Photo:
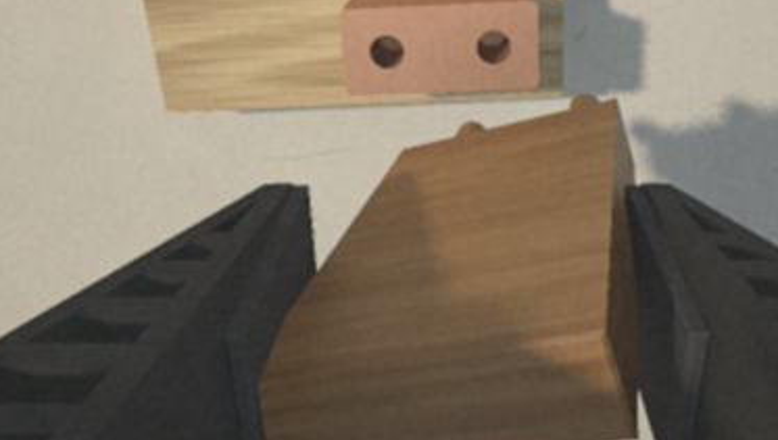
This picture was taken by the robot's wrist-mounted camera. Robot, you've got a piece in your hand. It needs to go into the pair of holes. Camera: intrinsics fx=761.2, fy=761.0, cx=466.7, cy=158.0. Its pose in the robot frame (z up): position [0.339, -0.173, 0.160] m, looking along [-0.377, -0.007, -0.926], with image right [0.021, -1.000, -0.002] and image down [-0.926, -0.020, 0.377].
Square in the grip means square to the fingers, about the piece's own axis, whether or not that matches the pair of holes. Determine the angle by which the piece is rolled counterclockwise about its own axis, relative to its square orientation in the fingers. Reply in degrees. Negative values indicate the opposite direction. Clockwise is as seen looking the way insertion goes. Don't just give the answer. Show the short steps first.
Across its tip, its midline runs from (459, 137) to (601, 104)
Square in the fingers, that would run from (455, 116) to (603, 126)
So it's rolled about 18° counterclockwise
Answer: 18
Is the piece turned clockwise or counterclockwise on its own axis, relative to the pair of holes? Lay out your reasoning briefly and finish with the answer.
Across its tip, its midline runs from (459, 137) to (601, 104)
Matched to the pair of holes, that would run from (455, 119) to (603, 123)
So it's rolled about 16° counterclockwise
Answer: Counterclockwise
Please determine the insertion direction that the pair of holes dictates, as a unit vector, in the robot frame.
[0.00, 0.00, -1.00]
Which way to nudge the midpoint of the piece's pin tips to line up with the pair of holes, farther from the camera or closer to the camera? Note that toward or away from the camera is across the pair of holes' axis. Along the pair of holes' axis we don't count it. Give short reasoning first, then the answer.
Tip at (528, 121), pair of holes at (440, 49)
Gap along the axis ≈ 15.5 mm
Pushed straight in, it lands at (521, 92)
Its miss has a component of 47.3 px farther from the camera
Scale that way ≈ 5.6 px/mm
Offset = 47.3 / 5.6 = 8.4 mm
Answer: Closer
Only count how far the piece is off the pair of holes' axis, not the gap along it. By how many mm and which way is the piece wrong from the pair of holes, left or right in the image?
13.7 mm right
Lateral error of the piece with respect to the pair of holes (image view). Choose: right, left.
Right
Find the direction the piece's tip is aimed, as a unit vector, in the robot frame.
[0.03, -0.19, -0.98]
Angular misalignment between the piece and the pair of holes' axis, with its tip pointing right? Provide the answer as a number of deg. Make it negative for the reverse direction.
11
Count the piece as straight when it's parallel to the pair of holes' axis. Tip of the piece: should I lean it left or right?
Left.
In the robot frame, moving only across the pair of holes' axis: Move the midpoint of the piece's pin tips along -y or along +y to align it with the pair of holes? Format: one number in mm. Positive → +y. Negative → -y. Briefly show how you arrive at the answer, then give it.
Move right ≈ -13.7 mm, along [0.08, -1.00, 0.00]
Move farther from the camera ≈ -8.4 mm, along [-1.00, -0.08, 0.00]
y: -13.7 × -1.0 + -8.4 × -0.08 = 14.4 mm
Answer: 14.4
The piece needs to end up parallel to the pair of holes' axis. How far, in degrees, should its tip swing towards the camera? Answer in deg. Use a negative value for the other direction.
-1
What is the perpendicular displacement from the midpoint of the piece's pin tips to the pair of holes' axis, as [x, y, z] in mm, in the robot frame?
[7.3, 14.3, 0.0]
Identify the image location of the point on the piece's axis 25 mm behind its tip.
(504, 190)
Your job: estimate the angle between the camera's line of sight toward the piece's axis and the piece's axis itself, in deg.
22
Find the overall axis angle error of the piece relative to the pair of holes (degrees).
11
